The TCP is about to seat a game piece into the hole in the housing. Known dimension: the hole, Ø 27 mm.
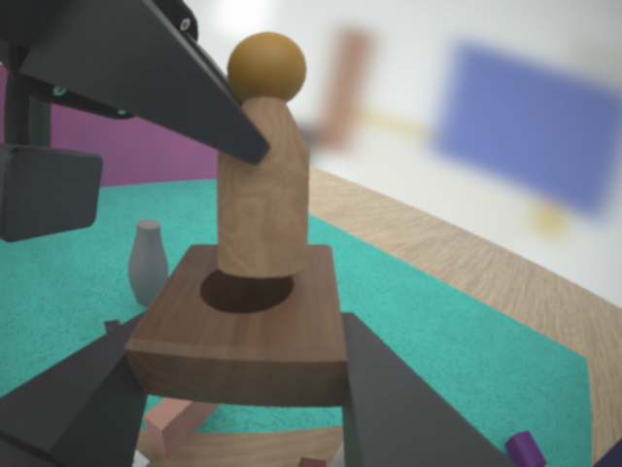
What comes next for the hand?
Swing the game piece's tail end 4° left and 16° toward the camera, pivoting on its leading end. Shift the game piece 5.0 mm left and 1.2 mm away from the camera. Then guide it straight in.
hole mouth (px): (246, 284)
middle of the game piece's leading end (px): (262, 266)
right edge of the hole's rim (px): (293, 280)
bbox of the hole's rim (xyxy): [199, 261, 293, 313]
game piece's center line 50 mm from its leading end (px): (266, 82)
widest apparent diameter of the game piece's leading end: 85 px
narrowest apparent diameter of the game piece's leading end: 21 px
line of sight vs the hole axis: 57°
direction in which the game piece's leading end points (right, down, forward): [-0.02, 0.99, 0.14]
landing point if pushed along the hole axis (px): (264, 285)
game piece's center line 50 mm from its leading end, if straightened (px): (253, 72)
